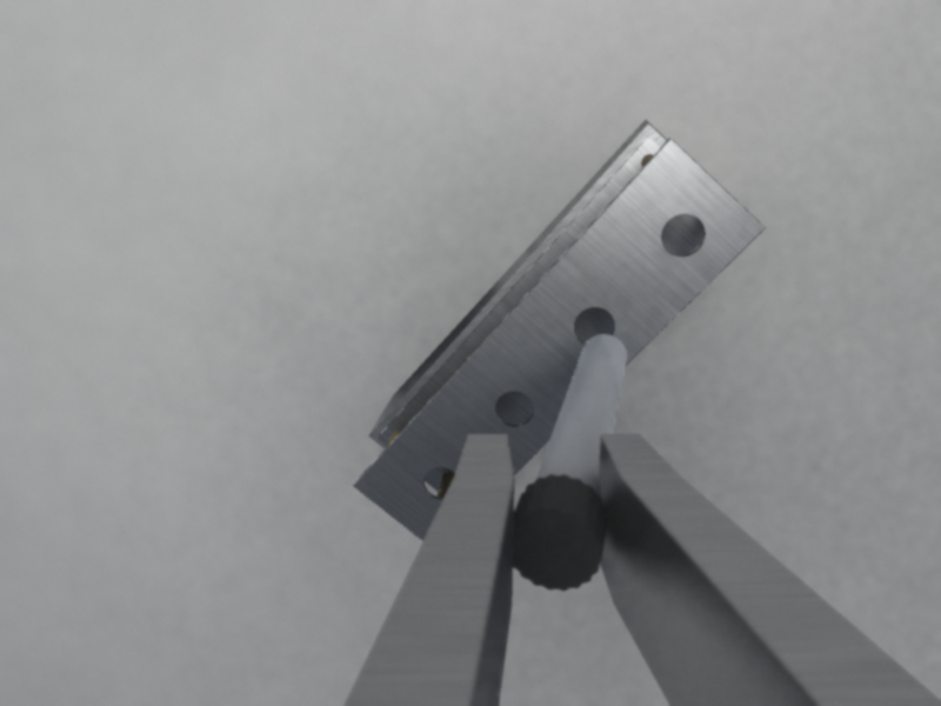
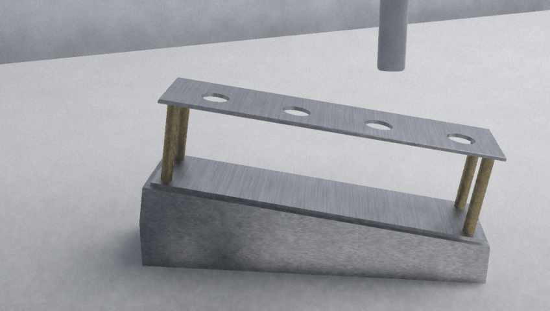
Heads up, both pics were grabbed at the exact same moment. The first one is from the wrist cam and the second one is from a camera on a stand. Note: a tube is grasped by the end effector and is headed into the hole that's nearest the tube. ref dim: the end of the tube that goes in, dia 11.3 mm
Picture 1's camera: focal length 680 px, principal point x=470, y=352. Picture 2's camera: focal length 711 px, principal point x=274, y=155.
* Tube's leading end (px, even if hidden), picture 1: x=604, y=354
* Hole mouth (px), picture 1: x=594, y=326
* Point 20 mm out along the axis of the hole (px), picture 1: x=600, y=347
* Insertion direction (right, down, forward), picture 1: [0.10, -0.31, 0.95]
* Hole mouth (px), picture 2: x=378, y=124
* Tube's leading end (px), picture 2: x=390, y=69
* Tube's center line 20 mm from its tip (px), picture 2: x=393, y=20
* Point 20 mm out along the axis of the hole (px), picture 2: x=388, y=79
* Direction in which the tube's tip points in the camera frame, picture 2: [-0.01, 0.97, 0.26]
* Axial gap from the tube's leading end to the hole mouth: 24.2 mm
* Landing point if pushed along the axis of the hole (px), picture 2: x=379, y=125
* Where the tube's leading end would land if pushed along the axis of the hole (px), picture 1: x=596, y=328
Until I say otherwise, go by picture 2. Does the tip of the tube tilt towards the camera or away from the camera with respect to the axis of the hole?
Towards
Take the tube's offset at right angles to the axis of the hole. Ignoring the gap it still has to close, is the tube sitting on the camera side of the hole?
Yes
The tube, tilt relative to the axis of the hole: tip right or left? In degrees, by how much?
Right, 9°
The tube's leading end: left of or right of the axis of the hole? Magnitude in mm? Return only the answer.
Right, 0.2 mm
